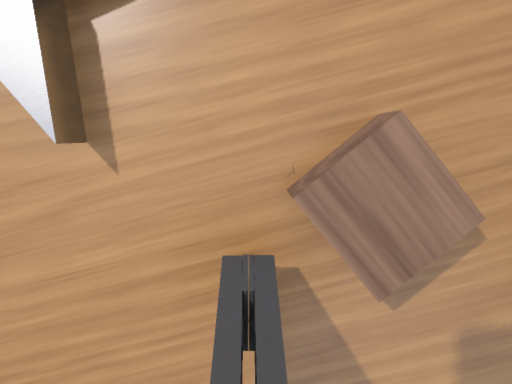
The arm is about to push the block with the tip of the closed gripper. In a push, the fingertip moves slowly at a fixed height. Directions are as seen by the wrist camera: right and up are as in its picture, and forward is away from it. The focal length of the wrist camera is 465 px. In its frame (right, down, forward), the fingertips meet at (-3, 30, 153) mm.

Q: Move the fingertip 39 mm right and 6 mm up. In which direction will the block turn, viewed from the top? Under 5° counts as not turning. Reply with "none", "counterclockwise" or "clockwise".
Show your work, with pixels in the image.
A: The push goes from (248, 283) to (367, 265).
In the image, it goes mostly right.
The center of mass is at (378, 203). Projected to the push's height, it's at (382, 205).
The push's line passes below the center of mass.
Pushing right, below the center of mass, turns it counterclockwise.
Answer: counterclockwise

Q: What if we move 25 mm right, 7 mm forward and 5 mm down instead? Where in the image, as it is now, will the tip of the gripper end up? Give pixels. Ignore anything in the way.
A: (320, 293)

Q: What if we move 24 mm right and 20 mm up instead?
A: (319, 221)
